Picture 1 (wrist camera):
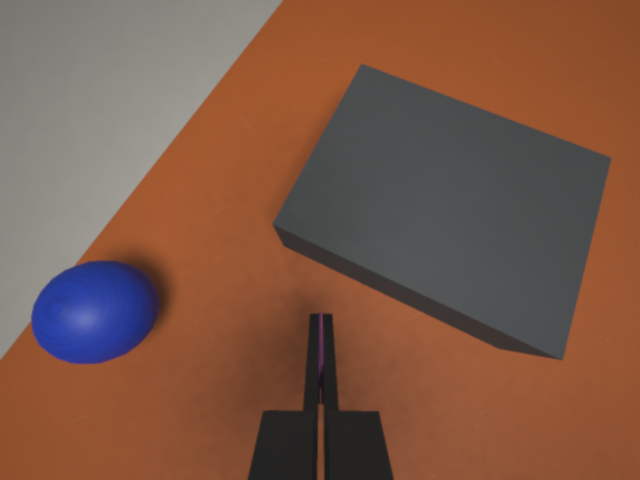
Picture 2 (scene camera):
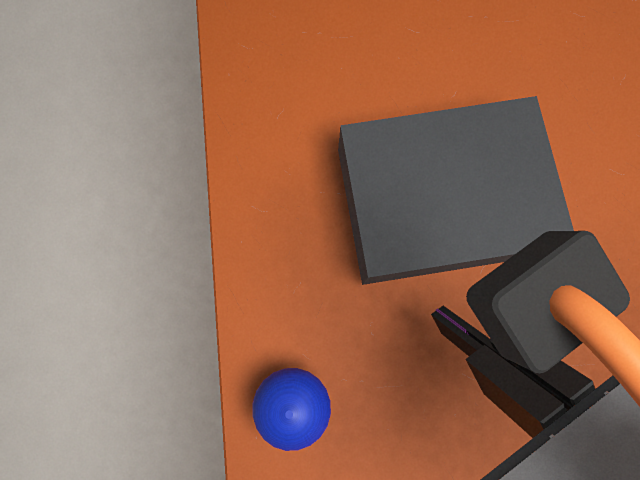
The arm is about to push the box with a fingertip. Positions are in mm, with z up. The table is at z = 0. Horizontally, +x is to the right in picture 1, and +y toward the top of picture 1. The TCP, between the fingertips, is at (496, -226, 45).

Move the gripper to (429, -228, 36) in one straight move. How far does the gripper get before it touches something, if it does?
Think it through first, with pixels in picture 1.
Path of the gripper's tip: (321, 329) to (197, 334)
Height above the table: 45 mm to 36 mm
Nothing is in the way.
Answer: All the way
